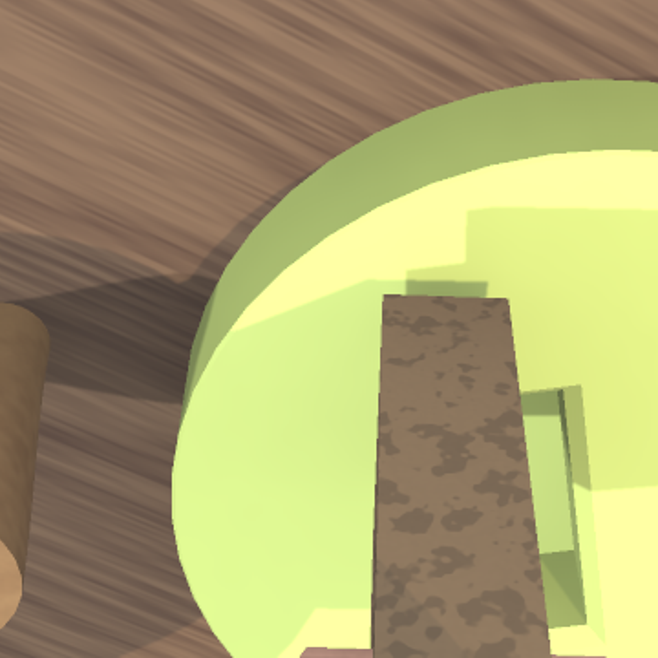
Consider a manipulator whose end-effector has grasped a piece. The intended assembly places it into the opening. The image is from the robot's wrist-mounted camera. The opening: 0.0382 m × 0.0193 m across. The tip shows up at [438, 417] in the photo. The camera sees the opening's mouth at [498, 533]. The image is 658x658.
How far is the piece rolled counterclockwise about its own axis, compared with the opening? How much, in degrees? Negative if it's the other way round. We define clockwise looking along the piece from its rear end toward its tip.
-10
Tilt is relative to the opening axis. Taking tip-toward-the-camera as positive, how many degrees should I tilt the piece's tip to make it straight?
4 degrees
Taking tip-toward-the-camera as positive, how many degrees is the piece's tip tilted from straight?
-4 degrees
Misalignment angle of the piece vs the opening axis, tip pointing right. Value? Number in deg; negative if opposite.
1
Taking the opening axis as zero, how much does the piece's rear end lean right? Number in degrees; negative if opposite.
-1
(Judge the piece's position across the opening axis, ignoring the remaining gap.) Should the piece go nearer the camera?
No
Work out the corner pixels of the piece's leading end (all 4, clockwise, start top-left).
[389, 296], [500, 300], [482, 530], [379, 526]
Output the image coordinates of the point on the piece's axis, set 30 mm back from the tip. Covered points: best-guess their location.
[444, 609]
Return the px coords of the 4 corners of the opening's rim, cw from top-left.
[398, 420], [565, 400], [589, 636], [438, 654]
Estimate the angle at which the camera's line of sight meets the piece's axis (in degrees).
36°
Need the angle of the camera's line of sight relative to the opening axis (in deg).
44°
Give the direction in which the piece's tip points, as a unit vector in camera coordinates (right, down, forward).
[0.00, -0.41, 0.91]
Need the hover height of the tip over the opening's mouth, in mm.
5.0 mm
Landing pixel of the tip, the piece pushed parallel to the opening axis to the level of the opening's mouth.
[435, 389]
